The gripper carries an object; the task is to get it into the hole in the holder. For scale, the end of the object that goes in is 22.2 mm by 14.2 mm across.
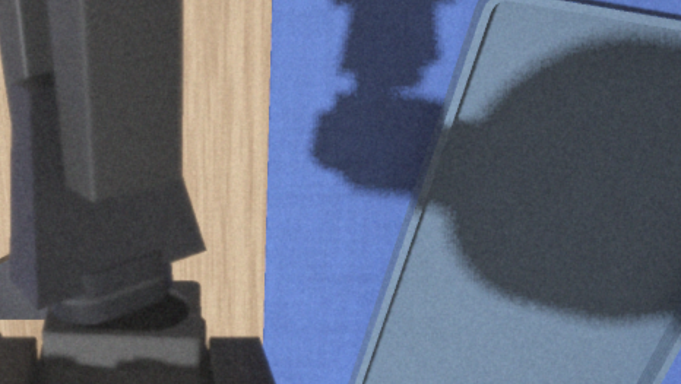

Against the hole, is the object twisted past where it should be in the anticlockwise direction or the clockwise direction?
anticlockwise

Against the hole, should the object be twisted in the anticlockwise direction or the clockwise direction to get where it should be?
clockwise

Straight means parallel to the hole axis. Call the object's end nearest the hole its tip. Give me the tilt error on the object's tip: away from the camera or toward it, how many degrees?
Toward the camera, 4°

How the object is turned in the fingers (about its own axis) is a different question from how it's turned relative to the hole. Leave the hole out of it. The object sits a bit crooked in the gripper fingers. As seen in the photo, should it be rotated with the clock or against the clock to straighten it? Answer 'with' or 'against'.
against

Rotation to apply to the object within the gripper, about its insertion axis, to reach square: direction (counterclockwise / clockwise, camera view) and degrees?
counterclockwise, 3°

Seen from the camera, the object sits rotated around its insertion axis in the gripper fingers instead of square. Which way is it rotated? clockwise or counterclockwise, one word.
clockwise

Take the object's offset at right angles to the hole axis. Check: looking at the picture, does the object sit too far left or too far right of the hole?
Too far left

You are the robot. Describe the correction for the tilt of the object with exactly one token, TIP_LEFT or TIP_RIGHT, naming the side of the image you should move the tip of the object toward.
TIP_LEFT
